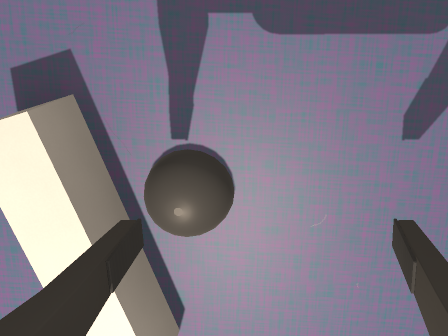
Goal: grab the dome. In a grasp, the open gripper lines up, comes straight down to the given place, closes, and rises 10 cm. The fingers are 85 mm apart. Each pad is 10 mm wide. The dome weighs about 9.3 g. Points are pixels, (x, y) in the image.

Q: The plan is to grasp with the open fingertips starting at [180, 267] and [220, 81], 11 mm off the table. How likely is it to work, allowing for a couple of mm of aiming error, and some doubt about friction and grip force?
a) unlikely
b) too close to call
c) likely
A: b
